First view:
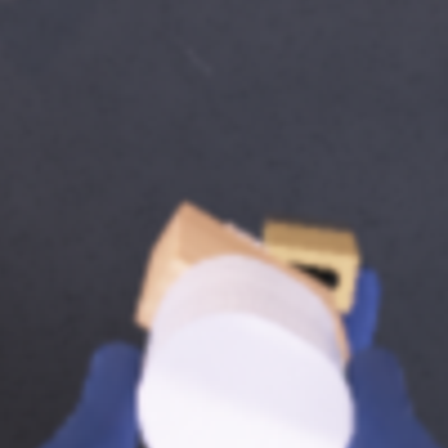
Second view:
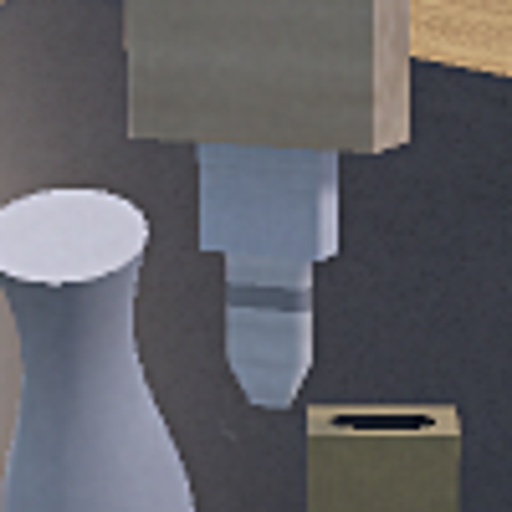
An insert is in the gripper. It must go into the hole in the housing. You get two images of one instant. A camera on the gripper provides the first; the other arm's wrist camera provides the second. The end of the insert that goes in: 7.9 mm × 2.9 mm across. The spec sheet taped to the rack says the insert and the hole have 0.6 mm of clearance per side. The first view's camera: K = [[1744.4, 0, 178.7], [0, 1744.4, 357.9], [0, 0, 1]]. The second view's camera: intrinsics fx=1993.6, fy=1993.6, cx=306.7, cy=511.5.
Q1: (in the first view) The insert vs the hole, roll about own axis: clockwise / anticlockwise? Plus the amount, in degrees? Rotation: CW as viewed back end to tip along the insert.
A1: 23° clockwise
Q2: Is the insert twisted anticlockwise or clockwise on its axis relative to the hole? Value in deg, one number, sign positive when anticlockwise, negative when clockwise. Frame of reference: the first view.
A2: -23
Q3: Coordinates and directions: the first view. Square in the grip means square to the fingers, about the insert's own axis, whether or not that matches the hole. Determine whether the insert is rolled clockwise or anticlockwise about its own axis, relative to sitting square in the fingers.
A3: clockwise
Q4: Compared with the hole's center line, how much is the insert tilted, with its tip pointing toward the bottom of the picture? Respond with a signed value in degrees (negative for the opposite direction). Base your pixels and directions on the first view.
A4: 2
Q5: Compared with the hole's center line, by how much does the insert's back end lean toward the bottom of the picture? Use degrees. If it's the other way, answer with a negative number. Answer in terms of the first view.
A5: -2
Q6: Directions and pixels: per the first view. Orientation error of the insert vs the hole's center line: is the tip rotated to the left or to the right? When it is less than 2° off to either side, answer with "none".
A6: none
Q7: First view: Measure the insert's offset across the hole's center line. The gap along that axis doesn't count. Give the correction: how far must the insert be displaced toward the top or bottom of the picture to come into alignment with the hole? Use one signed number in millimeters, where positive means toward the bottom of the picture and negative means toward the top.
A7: +5 mm
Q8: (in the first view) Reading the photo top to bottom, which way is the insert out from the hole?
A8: Toward the top
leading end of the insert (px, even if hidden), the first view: (243, 240)
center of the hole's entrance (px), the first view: (308, 278)
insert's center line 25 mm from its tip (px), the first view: (243, 278)
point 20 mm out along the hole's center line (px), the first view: (313, 316)
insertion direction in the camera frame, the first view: [0.04, -0.29, 0.96]
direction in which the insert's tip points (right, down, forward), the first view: [0.03, -0.25, 0.97]
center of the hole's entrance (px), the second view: (382, 421)
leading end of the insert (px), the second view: (269, 404)
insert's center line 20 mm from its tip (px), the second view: (268, 173)
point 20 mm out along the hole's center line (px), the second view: (385, 188)
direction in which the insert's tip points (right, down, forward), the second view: [0.00, 0.95, 0.32]
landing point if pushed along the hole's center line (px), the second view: (269, 406)
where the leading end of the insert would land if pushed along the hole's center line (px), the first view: (243, 240)
